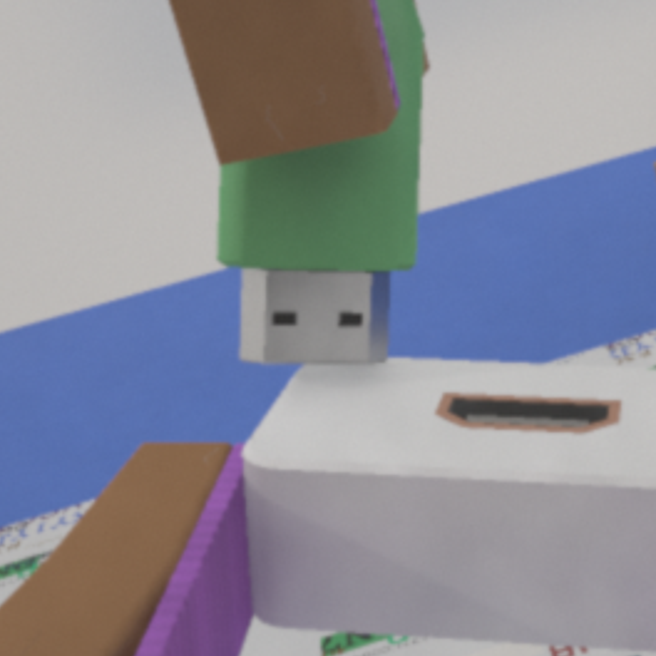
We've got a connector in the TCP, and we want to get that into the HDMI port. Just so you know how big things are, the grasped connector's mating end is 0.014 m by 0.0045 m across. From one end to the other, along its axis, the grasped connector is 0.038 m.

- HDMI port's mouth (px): (527, 413)
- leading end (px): (314, 361)
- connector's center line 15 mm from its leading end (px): (319, 205)
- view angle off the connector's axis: 83°
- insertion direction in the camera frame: [0.00, 0.96, 0.27]
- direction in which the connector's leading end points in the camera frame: [-0.03, 1.00, 0.00]
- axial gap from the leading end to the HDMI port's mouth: 2.0 mm
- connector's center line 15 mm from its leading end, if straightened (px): (307, 211)
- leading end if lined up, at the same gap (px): (527, 393)
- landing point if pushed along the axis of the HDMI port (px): (315, 380)
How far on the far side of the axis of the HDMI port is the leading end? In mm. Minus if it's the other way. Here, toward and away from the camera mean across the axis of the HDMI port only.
9.4
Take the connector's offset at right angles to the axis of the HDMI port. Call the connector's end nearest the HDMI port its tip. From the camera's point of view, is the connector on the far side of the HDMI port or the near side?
The far side
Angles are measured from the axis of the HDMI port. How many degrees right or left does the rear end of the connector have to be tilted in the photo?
3° left.
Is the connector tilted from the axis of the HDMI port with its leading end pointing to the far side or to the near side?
near side
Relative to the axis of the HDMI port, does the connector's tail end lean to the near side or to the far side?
far side
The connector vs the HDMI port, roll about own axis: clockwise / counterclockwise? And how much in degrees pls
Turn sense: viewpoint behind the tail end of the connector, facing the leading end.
counterclockwise, 19°
